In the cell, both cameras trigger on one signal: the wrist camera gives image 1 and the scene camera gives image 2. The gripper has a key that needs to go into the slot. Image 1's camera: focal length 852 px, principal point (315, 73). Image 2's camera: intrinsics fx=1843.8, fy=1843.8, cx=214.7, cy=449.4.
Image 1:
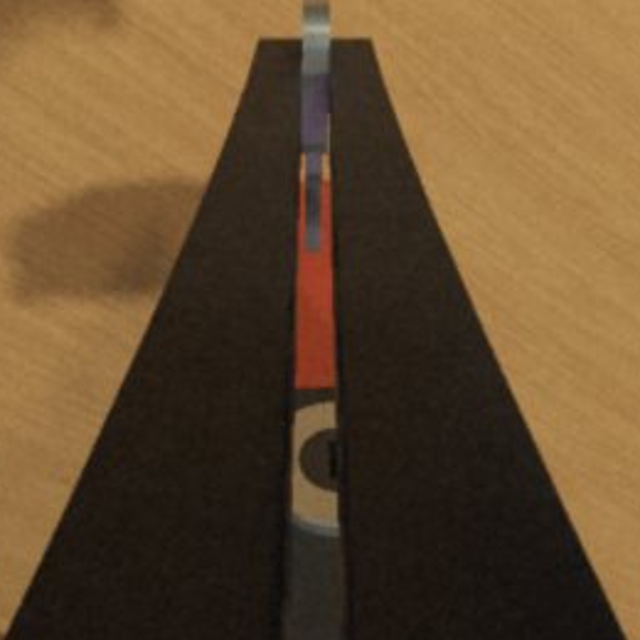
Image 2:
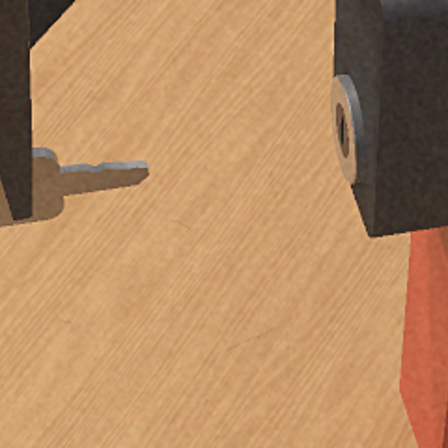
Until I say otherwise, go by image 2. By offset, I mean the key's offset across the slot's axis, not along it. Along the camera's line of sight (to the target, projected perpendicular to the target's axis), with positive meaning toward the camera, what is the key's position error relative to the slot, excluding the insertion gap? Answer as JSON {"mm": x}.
{"mm": 4.4}
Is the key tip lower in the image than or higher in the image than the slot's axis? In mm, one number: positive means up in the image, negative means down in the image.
-1.9
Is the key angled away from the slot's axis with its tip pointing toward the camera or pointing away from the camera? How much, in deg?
0.4° toward
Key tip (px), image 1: (312, 246)
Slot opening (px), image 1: (336, 458)
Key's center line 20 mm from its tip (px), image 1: (314, 140)
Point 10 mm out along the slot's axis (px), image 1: (336, 421)
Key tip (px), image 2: (148, 168)
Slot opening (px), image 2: (342, 130)
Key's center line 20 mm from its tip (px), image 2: (69, 180)
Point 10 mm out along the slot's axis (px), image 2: (304, 136)
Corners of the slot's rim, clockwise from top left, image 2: (341, 113), (344, 121), (343, 146), (340, 139)
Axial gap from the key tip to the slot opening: 51.6 mm
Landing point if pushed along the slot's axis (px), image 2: (346, 137)
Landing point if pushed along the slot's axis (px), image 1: (312, 466)
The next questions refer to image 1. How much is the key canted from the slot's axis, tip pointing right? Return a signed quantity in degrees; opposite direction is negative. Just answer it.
-0.5
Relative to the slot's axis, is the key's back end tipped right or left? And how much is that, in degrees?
0.5° right
